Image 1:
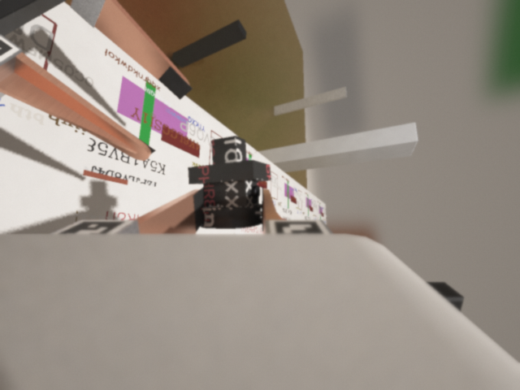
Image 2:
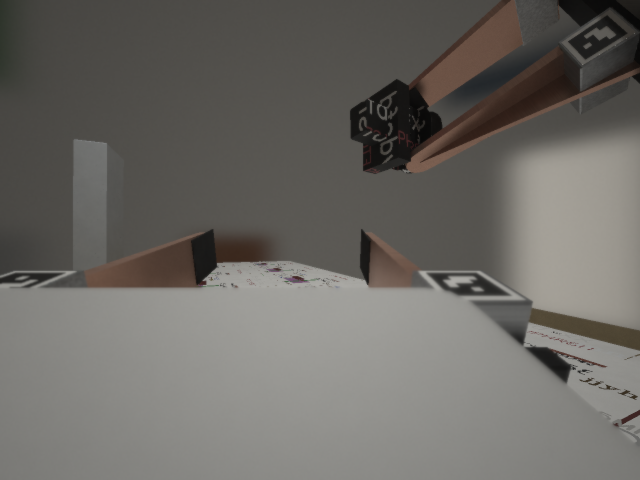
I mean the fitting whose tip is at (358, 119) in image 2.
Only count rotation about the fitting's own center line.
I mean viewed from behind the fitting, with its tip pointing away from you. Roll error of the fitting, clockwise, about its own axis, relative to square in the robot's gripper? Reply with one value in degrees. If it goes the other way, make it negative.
-23
